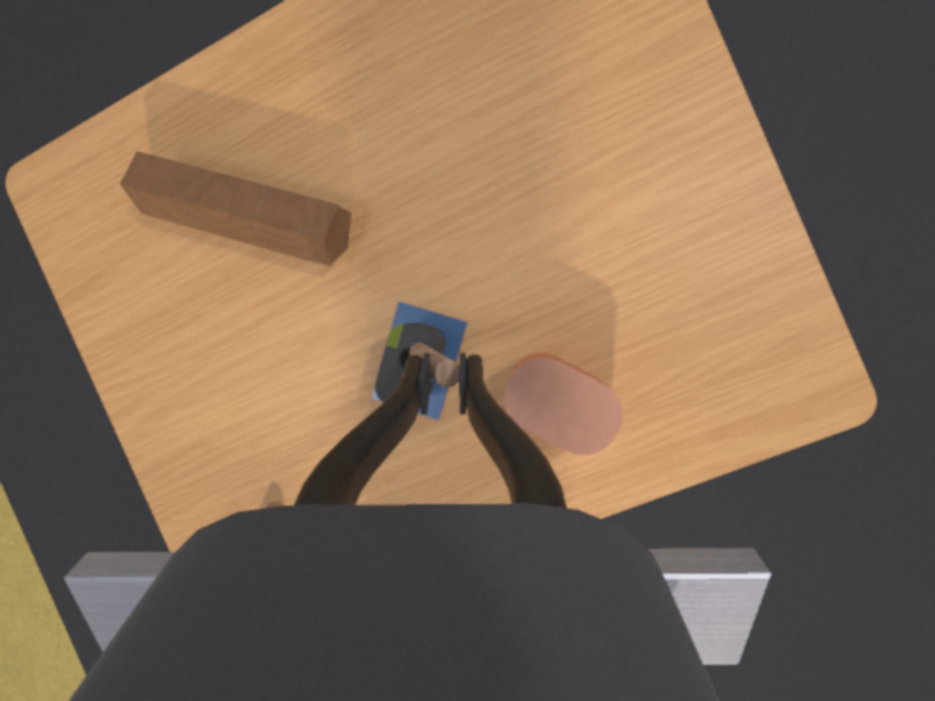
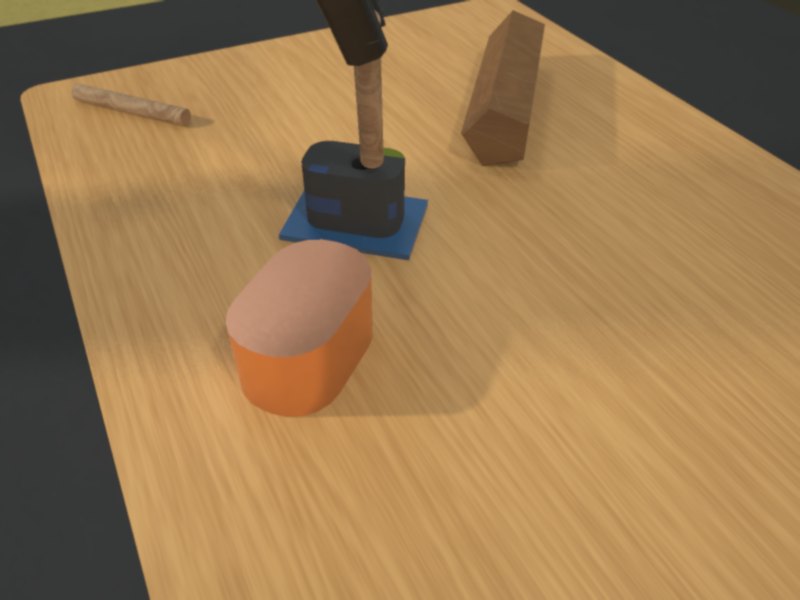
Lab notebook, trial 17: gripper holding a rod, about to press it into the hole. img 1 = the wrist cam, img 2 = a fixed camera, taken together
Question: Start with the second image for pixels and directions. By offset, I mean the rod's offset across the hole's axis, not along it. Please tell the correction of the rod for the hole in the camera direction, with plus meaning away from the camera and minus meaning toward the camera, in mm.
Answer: +7 mm
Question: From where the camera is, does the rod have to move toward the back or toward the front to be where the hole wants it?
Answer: back
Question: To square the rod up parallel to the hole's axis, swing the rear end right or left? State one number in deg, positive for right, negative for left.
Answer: 1.2
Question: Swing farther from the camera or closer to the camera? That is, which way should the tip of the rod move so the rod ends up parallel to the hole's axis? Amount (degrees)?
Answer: 21.4 degrees closer
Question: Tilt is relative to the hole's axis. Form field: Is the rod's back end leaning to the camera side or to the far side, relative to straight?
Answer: The back end leans 21.4° to the camera side.
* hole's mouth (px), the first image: (408, 358)
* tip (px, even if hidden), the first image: (419, 352)
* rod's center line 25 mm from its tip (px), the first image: (426, 358)
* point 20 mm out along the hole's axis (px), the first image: (396, 362)
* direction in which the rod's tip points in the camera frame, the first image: [-0.24, -0.10, 0.97]
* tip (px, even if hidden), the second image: (372, 159)
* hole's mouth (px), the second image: (362, 161)
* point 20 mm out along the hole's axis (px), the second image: (361, 118)
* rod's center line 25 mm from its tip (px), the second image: (370, 119)
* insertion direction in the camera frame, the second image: [-0.01, 0.72, 0.70]
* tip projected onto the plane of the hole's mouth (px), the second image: (372, 171)
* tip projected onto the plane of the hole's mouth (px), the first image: (421, 351)
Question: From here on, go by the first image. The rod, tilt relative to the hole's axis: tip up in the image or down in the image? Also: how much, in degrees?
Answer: 1.5 degrees up
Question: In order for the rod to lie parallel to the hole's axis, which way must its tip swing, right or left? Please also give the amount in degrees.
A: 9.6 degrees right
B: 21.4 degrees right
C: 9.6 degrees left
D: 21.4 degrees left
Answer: B
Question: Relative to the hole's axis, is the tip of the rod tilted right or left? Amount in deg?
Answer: 21.4 degrees left
